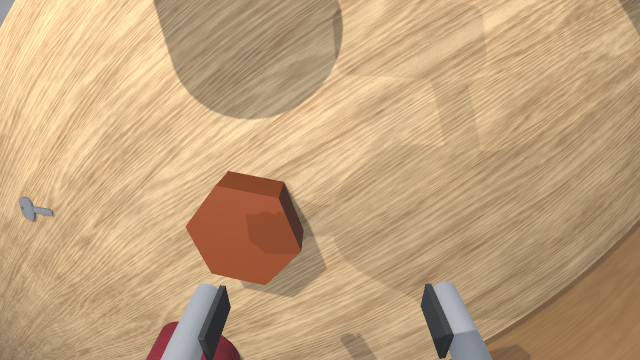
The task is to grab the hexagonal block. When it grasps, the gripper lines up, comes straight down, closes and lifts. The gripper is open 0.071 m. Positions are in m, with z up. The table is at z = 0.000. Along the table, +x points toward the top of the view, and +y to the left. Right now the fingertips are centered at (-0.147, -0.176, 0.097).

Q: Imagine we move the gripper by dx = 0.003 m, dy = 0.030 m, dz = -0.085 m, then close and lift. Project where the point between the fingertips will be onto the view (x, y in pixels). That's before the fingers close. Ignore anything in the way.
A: (274, 197)

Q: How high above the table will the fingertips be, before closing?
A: 0.011 m

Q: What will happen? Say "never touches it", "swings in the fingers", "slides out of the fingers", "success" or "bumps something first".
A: bumps something first
